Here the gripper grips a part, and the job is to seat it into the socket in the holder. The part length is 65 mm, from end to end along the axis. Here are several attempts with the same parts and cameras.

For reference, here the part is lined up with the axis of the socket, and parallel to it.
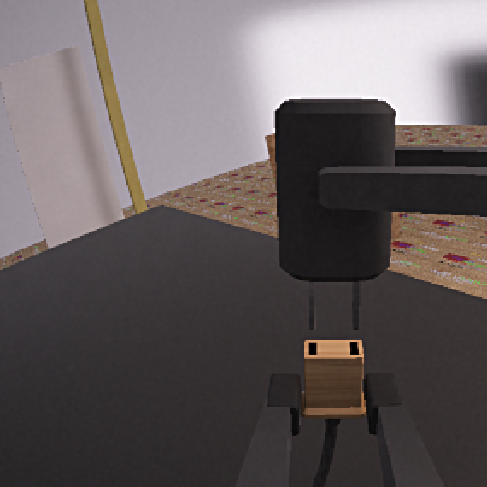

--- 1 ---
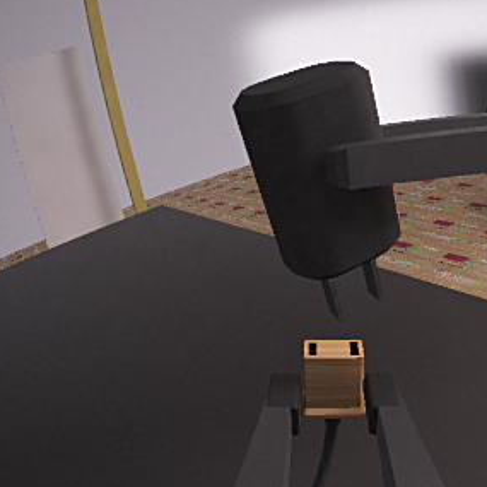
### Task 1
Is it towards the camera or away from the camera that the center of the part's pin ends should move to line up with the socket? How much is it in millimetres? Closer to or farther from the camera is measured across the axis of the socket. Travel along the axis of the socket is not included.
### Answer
Away, 4.9 mm

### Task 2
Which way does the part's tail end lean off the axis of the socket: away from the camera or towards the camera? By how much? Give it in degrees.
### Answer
Towards, 10.5°

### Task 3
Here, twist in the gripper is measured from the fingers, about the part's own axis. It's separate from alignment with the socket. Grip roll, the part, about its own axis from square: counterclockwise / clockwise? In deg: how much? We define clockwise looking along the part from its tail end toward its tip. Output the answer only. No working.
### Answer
Clockwise, 1.6°

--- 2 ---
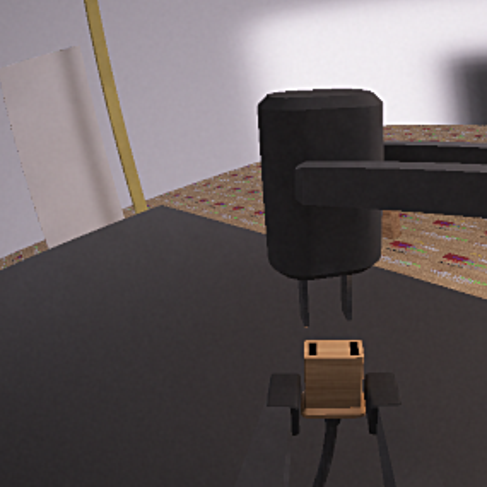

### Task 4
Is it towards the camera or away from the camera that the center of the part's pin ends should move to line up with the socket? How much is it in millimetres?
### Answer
Away, 0.1 mm

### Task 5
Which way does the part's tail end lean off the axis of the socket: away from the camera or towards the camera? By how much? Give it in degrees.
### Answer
Towards, 3.4°

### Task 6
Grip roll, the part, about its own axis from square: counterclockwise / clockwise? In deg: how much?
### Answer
Counterclockwise, 18.4°

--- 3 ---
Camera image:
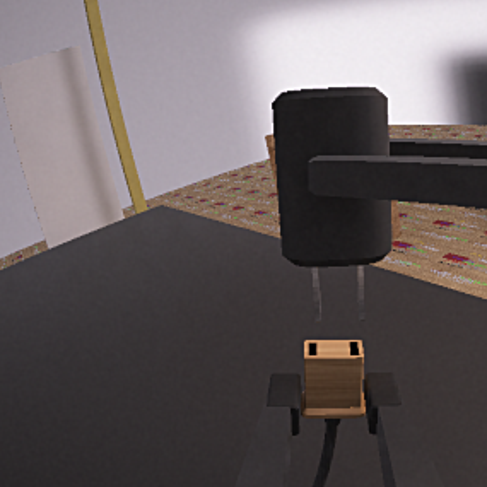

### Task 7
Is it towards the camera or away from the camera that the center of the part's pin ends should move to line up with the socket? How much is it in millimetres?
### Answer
Away, 0.9 mm

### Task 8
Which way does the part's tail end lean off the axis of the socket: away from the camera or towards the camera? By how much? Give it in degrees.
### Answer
Away, 7.1°

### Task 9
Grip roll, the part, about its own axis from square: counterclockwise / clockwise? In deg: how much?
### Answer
Counterclockwise, 4.8°

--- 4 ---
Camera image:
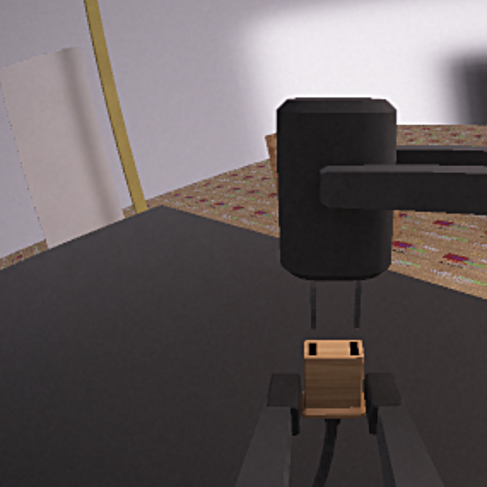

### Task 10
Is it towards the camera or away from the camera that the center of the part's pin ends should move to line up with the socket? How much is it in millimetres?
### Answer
0.0 mm

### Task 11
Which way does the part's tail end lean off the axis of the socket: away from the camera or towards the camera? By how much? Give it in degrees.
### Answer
0.0°

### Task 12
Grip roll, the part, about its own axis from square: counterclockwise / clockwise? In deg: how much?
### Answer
0.0°

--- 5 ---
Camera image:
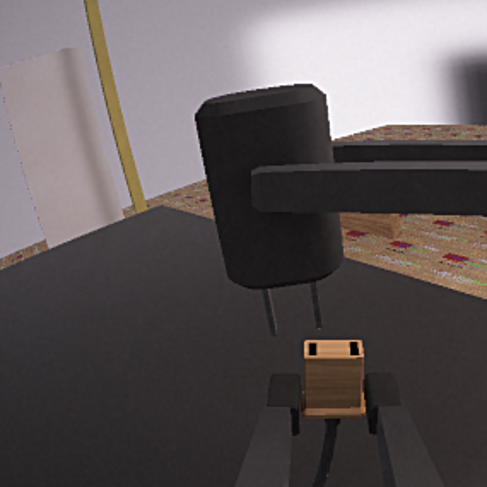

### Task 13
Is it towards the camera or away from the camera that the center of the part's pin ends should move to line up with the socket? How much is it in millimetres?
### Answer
Away, 6.6 mm

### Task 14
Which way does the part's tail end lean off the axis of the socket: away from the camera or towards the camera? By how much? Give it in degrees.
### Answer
Towards, 3.9°

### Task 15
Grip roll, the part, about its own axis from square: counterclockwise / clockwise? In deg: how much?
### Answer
Clockwise, 1.8°

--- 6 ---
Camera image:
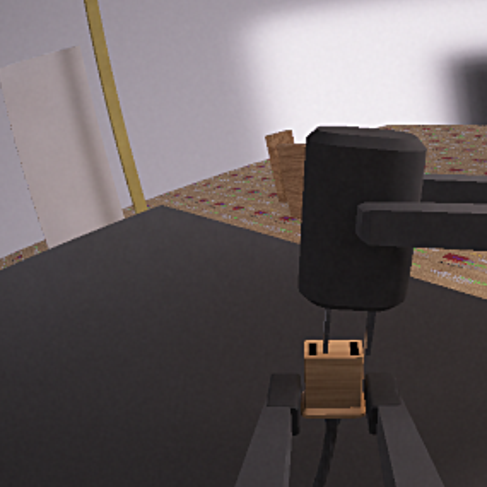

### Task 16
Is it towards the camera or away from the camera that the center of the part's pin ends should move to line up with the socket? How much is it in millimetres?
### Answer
Away, 1.3 mm

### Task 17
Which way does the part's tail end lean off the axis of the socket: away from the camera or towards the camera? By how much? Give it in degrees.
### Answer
0.0°

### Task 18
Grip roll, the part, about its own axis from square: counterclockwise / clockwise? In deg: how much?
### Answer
Clockwise, 10.2°

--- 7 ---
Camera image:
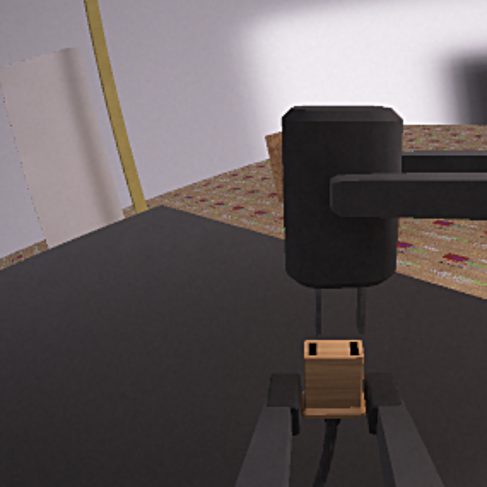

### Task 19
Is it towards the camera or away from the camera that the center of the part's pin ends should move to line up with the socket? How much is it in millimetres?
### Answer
Away, 0.1 mm

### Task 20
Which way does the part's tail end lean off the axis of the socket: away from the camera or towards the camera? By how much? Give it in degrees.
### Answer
0.0°

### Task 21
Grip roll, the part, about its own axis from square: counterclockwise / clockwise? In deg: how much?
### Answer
0.0°
